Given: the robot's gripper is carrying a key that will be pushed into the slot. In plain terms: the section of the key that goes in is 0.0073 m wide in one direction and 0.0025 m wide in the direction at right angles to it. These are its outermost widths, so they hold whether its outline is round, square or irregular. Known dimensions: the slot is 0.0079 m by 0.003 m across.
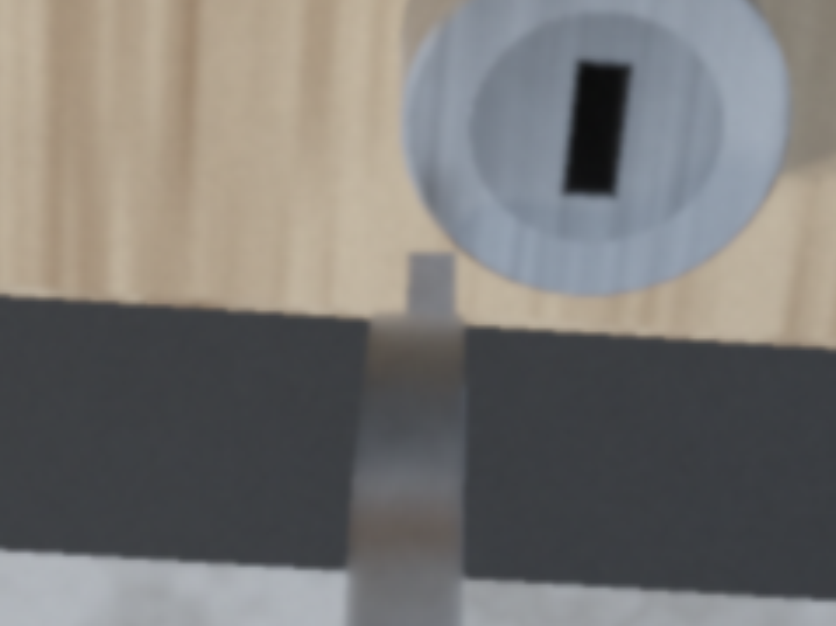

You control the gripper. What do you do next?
Tilt the key's rear end 4° away from the camera, pivoting on its tip. Roll it 4° clockwise, as seen from its rear end. Shift the key 9.4 mm right and 7.7 mm toward the camera. Then slide it straight in.
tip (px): (433, 289)
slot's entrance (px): (596, 129)
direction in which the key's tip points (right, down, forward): [0.03, -0.35, 0.94]
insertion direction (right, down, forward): [0.00, -0.41, 0.91]
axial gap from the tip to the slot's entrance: 1.7 mm
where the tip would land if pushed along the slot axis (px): (432, 273)
